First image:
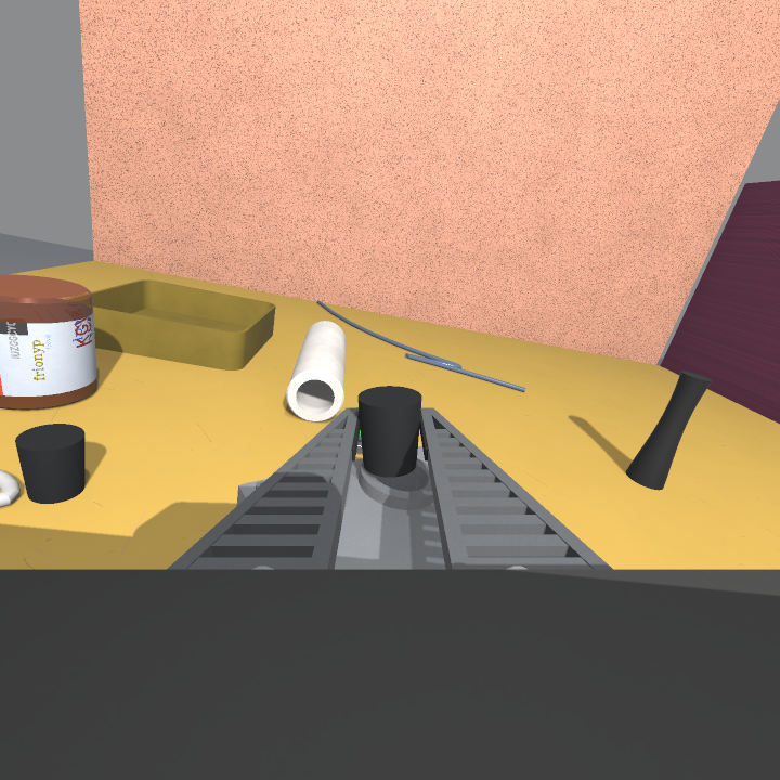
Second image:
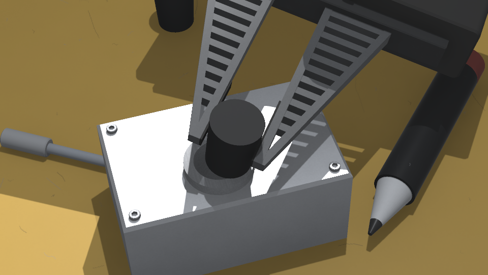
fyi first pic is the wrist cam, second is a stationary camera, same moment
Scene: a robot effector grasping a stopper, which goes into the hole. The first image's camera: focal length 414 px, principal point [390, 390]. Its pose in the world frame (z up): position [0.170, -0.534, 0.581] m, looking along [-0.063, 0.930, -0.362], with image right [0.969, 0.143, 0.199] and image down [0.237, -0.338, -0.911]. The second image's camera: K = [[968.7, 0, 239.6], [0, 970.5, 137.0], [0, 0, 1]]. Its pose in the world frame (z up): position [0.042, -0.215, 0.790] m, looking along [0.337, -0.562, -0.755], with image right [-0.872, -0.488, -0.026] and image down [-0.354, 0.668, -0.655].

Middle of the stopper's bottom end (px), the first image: [389, 463]
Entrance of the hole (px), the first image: [400, 473]
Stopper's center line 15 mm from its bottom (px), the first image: [389, 422]
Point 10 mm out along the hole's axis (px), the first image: [406, 448]
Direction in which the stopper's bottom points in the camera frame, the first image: [0.00, 0.94, 0.33]
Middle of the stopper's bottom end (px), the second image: [228, 158]
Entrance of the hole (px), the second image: [218, 159]
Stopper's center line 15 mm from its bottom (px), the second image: [233, 136]
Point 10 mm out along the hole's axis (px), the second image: [217, 142]
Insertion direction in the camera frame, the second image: [0.03, 0.66, 0.76]
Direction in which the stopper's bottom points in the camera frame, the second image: [-0.15, 0.56, 0.81]
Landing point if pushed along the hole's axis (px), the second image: [228, 163]
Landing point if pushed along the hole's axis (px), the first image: [388, 470]

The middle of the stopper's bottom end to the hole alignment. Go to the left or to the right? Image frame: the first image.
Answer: Right

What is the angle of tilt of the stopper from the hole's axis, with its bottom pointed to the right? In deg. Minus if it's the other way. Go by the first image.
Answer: +12

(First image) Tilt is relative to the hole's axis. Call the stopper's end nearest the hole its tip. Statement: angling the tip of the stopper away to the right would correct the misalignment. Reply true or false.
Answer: false

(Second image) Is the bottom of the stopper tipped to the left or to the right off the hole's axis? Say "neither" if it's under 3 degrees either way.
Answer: Left

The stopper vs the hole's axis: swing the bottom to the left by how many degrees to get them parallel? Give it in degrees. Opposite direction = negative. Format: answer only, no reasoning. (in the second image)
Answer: -9
